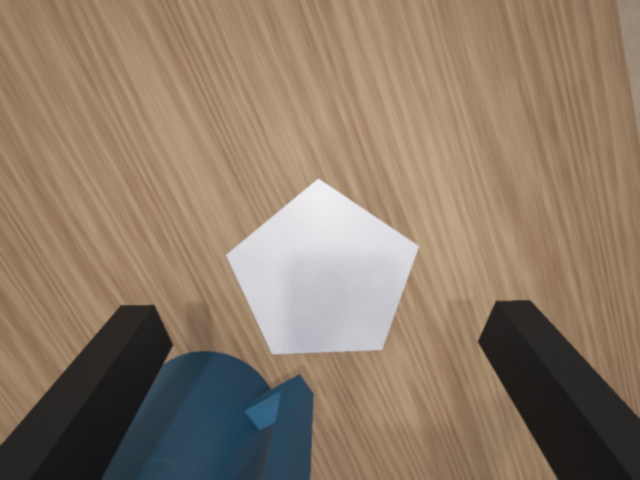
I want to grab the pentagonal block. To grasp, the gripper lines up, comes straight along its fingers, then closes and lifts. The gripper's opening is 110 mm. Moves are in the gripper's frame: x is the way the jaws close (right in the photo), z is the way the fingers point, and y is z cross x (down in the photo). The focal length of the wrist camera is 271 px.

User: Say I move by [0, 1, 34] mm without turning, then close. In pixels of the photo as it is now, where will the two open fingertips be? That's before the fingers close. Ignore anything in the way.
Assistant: [203, 266] and [444, 262]

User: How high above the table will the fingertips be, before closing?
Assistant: 7 mm

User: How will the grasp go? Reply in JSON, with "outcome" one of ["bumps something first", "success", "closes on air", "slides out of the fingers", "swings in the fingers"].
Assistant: {"outcome": "success"}

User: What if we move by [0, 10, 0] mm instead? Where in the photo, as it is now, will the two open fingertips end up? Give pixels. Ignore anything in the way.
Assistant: [175, 340] and [475, 337]

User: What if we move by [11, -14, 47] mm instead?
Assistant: [228, 222] and [465, 218]
